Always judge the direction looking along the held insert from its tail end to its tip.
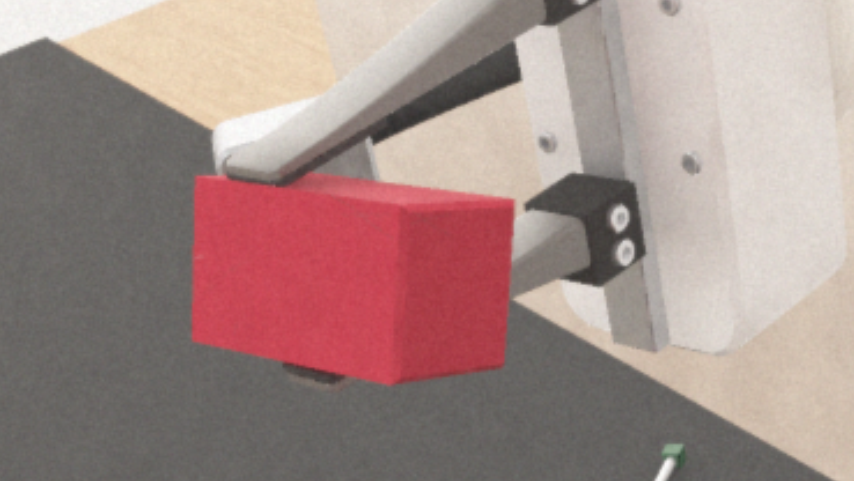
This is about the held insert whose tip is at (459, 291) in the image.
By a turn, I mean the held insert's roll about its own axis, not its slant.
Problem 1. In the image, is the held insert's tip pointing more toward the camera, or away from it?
toward

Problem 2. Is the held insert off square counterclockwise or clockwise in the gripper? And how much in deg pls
counterclockwise, 24 degrees

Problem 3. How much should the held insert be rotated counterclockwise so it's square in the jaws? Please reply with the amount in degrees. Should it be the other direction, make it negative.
-24
